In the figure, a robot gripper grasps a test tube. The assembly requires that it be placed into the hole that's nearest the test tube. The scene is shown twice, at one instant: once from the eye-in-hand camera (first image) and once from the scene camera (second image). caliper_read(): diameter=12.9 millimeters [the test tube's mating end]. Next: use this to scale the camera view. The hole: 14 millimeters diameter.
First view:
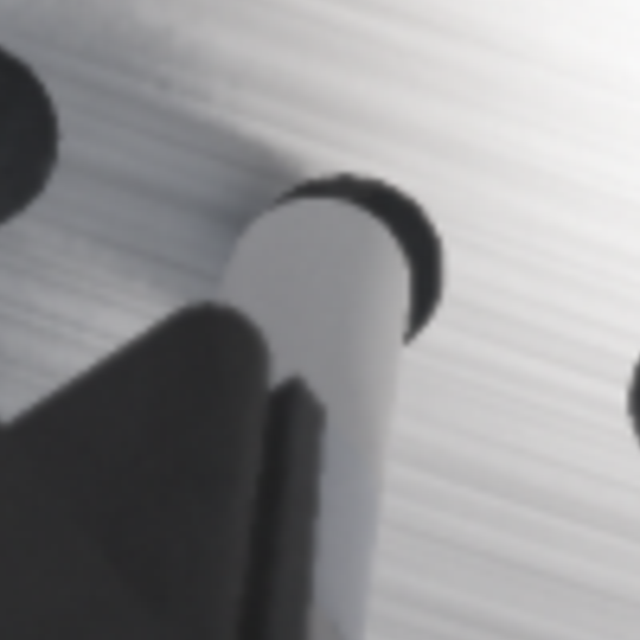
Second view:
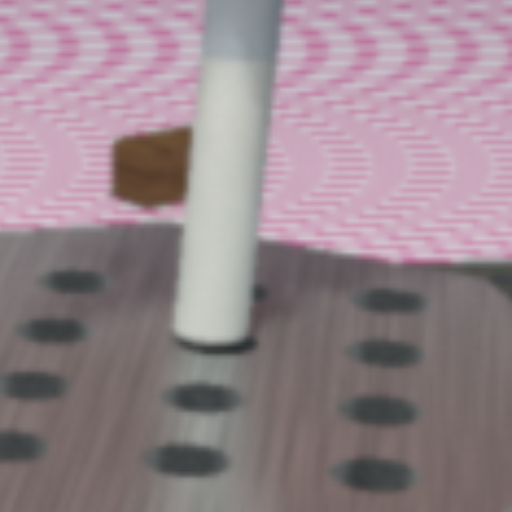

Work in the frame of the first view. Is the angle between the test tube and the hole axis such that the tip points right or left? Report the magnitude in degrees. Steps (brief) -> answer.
Tip at [318, 283]
20 mm back along its center line: [298, 361]
If it were straight, that would be at [309, 377]
The difference has a component of 12.7 px left
At about 15.77 px/mm, that's 12.7 / 15.77 = 0.8 mm
Its tail end leans asin(0.8 / 20) = 2° that way, so its tip points right
So: right, 2°
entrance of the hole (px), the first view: [346, 269]
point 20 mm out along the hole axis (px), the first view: [340, 362]
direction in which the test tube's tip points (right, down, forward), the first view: [-0.01, -0.19, 0.98]
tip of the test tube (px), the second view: [209, 335]
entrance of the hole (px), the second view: [217, 342]
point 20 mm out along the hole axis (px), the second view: [224, 232]
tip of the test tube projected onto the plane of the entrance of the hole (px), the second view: [209, 338]
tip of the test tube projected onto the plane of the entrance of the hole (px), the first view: [319, 281]

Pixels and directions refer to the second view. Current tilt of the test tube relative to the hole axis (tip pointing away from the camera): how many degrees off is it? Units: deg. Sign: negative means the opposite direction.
-3

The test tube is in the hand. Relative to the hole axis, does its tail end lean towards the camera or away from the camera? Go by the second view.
away
